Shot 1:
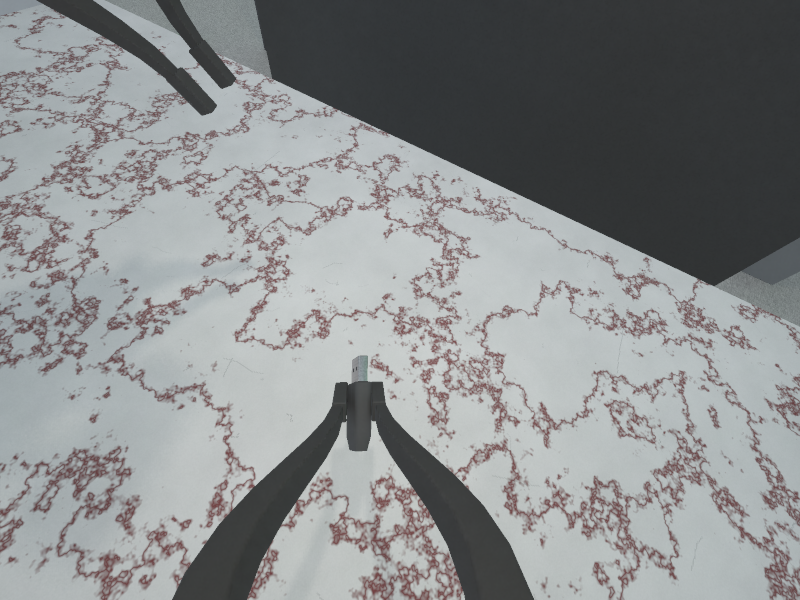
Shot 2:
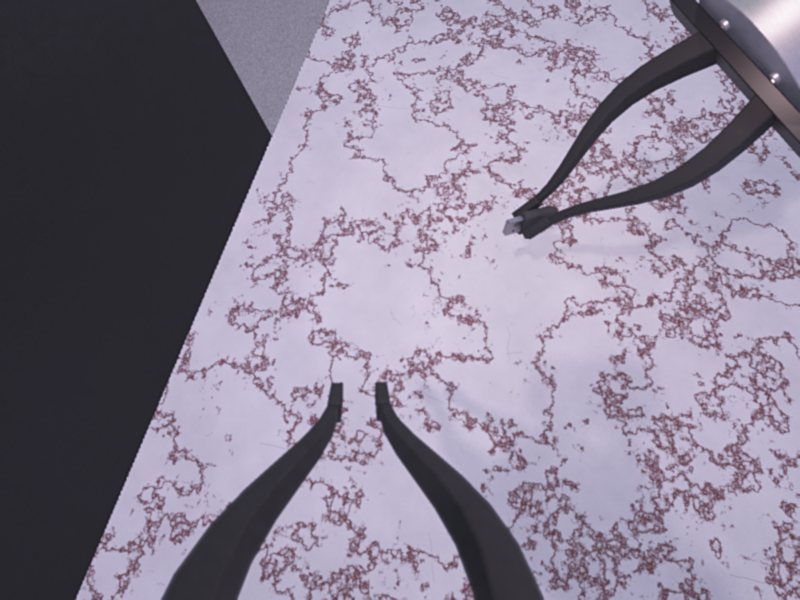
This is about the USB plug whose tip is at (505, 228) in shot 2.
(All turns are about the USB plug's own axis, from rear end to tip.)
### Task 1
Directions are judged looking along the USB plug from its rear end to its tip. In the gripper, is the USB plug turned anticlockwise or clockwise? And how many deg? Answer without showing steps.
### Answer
16 degrees clockwise
